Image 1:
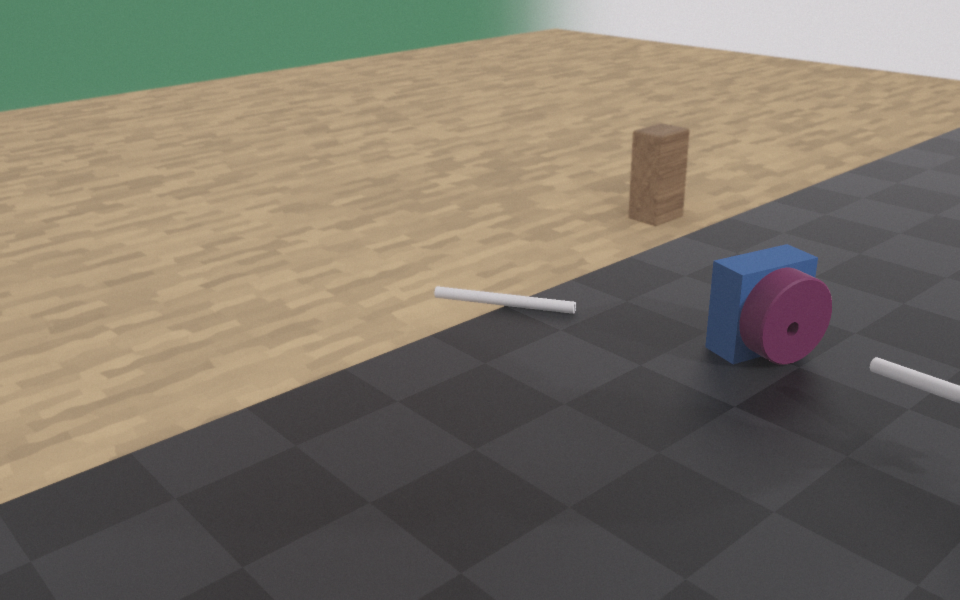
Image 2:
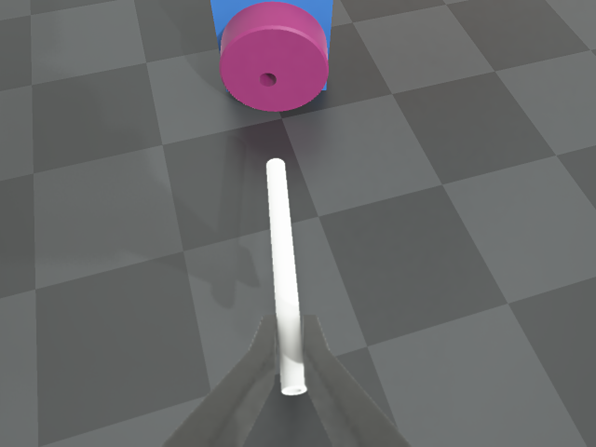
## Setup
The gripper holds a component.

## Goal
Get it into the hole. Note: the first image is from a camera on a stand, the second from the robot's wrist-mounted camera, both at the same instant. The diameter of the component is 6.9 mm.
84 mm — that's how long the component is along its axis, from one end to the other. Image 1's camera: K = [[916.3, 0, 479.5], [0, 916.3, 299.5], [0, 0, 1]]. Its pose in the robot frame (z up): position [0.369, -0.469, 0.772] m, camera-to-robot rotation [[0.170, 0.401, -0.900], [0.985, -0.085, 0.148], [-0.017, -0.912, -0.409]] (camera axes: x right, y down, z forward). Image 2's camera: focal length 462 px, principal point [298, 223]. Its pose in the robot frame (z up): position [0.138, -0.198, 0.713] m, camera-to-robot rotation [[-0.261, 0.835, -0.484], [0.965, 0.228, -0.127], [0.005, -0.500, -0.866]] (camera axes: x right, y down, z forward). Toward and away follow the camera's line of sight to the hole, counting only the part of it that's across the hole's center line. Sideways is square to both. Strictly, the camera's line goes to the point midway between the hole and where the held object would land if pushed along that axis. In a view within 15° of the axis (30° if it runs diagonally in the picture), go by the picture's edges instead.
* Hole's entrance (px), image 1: [792, 329]
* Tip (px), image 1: [874, 364]
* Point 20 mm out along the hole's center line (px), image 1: [823, 345]
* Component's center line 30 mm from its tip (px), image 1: [934, 385]
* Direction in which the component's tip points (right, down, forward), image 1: [-0.50, -0.24, 0.83]
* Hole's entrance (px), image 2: [267, 79]
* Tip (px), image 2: [275, 165]
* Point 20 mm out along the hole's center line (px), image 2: [267, 114]
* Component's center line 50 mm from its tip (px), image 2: [285, 280]
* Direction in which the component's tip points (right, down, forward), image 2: [-0.09, -0.80, 0.59]
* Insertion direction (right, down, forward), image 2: [-0.03, -0.87, 0.50]
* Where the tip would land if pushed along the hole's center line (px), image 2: [275, 76]
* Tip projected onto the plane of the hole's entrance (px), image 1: [798, 324]

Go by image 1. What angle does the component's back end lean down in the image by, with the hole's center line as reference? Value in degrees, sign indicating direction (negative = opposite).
-7

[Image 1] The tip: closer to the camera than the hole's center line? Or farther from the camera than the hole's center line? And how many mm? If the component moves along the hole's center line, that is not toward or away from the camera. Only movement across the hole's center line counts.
Farther, 2 mm

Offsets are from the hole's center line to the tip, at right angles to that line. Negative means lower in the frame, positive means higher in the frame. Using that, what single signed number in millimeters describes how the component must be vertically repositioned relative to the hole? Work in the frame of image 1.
-3 mm

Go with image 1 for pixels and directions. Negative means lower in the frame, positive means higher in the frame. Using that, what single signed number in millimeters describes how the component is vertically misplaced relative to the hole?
+3 mm

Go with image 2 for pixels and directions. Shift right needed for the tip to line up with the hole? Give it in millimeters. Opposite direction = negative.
-3

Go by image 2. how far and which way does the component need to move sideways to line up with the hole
3 mm left
